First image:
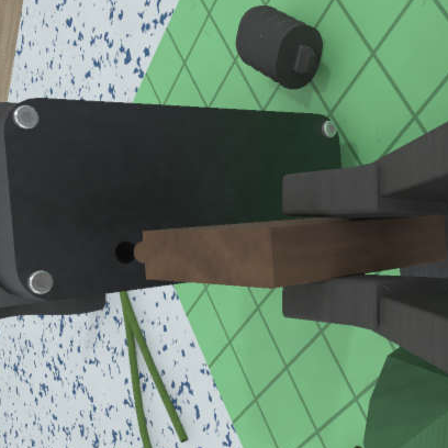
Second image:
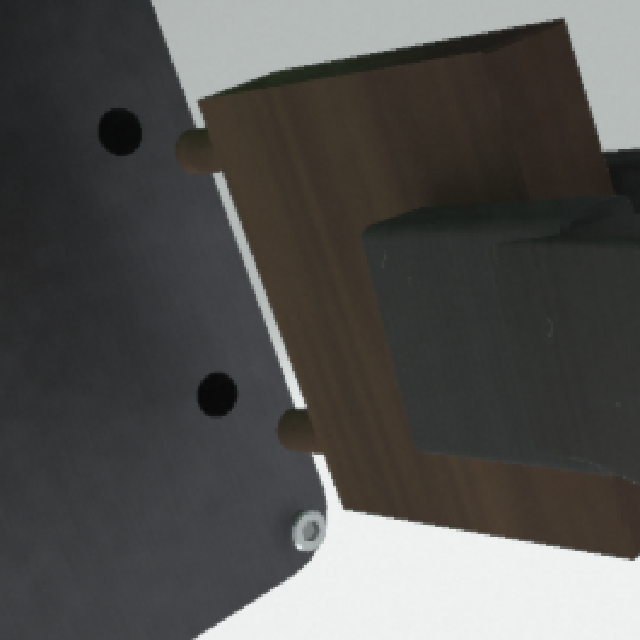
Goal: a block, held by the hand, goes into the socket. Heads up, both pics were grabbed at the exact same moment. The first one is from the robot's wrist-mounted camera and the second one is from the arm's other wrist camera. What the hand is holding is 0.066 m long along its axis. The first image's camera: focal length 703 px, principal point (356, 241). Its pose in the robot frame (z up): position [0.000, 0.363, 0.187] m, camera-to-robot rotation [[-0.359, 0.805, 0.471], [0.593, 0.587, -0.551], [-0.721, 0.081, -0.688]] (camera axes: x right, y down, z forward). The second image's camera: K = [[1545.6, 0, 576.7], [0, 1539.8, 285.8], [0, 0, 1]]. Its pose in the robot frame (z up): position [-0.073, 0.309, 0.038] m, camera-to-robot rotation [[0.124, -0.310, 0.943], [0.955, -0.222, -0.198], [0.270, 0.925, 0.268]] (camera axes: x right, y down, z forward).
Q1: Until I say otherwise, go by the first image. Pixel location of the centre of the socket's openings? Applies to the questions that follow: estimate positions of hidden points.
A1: (186, 246)
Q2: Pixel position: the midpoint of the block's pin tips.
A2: (206, 245)
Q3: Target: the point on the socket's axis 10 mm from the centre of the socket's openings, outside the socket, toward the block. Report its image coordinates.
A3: (203, 246)
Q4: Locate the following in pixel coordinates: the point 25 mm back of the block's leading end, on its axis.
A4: (258, 245)
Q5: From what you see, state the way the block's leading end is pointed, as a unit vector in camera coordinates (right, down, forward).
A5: [-0.70, 0.00, 0.72]
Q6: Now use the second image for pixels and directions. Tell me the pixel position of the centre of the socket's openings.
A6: (170, 266)
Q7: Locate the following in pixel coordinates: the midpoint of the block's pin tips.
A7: (244, 294)
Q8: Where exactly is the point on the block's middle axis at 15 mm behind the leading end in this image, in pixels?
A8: (310, 294)
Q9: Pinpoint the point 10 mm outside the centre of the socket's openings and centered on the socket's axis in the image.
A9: (207, 266)
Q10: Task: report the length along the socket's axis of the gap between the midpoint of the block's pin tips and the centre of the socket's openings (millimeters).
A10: 17.6
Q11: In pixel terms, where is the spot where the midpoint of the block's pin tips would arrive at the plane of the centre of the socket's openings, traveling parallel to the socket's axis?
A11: (176, 292)
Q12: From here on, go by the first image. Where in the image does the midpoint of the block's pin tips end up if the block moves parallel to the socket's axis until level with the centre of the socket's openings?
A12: (175, 245)
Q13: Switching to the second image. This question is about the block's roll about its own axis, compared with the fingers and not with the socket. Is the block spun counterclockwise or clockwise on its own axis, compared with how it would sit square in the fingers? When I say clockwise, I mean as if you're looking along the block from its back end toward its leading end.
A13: counterclockwise
